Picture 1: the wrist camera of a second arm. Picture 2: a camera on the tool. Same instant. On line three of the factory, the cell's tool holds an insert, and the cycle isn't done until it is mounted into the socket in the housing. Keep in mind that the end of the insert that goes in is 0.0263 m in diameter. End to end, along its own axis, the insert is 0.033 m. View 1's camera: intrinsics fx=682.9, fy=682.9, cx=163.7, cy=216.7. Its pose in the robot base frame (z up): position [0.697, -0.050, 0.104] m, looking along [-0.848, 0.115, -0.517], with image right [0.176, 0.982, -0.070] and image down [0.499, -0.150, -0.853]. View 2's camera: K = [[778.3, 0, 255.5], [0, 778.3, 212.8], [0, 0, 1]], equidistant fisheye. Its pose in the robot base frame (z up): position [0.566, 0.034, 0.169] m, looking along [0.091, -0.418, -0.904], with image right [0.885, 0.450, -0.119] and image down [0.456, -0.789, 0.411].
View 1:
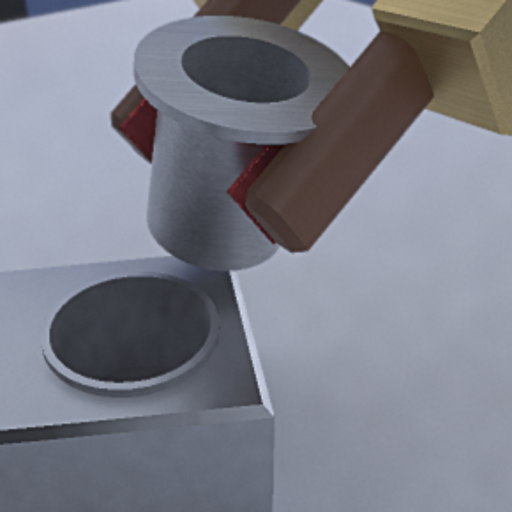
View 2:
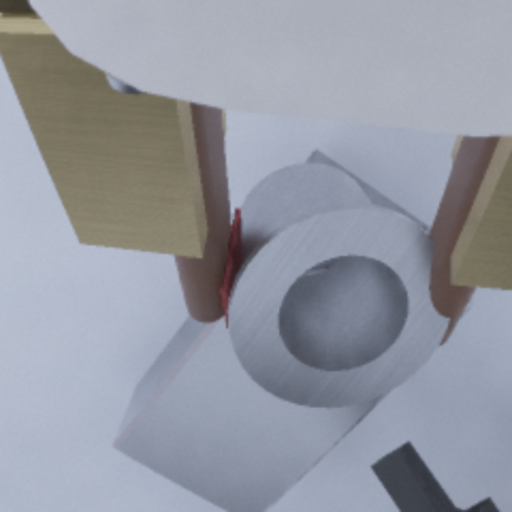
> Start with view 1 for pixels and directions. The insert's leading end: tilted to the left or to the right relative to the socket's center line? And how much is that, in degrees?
Left, 9°

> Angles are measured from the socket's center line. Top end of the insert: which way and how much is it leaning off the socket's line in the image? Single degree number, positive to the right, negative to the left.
9°

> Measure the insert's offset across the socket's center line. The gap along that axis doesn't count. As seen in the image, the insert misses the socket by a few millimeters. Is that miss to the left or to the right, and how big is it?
To the right, 16.5 mm

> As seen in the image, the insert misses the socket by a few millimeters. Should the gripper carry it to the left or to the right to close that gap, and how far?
To the left, 16.5 mm

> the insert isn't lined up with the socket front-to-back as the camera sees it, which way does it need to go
forward, toward the camera

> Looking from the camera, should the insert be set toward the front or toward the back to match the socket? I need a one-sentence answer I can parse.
It should be set toward the front.

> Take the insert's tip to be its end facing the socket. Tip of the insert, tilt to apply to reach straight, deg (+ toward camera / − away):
11°

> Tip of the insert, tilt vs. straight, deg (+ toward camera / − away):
-11°
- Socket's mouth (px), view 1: (129, 324)
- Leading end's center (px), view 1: (215, 220)
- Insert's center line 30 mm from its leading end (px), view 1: (242, 82)
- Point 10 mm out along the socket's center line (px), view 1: (123, 275)
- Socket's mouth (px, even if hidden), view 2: (340, 328)
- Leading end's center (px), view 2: (304, 227)
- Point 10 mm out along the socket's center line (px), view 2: (339, 355)
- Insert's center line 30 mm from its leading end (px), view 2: (340, 306)
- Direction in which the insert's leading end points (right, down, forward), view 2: [-0.13, -0.39, 0.91]
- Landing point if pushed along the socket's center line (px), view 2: (306, 215)
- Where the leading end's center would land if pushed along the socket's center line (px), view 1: (216, 245)
